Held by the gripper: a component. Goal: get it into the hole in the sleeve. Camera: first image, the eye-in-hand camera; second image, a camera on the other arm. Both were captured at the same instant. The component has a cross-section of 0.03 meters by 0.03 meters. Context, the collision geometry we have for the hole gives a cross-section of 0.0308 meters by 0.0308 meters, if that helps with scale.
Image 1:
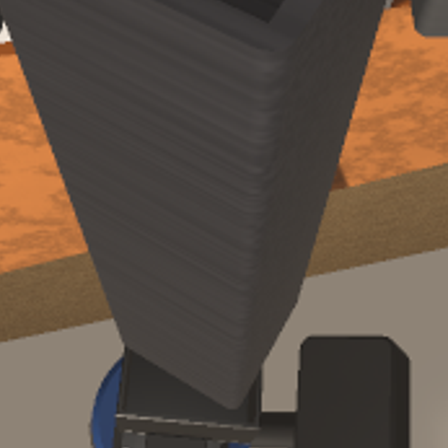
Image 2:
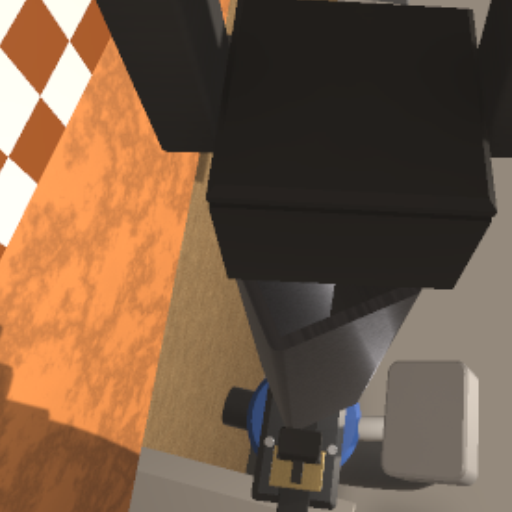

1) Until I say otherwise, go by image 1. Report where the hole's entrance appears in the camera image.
(194, 350)
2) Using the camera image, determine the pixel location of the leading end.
(210, 317)
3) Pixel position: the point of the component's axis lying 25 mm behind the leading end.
(210, 281)
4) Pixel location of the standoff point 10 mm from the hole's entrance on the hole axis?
(196, 339)
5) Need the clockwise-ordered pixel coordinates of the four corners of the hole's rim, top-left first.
(137, 281), (261, 293), (255, 423), (121, 410)
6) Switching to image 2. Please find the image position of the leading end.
(318, 248)
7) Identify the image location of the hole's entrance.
(343, 190)
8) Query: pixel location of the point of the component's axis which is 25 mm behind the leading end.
(315, 292)
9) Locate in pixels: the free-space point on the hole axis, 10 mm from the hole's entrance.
(339, 221)
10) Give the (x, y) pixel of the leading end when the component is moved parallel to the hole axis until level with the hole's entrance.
(320, 203)
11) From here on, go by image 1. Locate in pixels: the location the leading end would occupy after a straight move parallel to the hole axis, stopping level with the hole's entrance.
(206, 336)
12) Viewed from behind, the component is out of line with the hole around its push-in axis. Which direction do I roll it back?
Counterclockwise
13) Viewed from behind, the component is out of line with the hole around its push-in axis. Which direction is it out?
Clockwise
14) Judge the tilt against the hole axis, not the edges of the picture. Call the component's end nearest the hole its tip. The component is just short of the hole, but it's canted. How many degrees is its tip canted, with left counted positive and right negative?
-4.0°
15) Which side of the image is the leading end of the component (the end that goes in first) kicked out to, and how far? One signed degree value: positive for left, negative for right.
-4.0°
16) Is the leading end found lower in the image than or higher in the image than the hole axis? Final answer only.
Higher
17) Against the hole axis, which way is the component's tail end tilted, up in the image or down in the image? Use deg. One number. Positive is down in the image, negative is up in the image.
-0.6
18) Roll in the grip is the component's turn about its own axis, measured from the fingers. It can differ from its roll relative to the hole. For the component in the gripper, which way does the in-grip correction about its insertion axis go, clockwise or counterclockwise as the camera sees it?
counterclockwise
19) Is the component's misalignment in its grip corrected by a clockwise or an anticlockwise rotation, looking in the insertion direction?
Anticlockwise
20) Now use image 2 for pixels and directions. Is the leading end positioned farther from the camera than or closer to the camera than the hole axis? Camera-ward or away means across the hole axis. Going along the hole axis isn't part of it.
Closer
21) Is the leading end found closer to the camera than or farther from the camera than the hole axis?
Closer
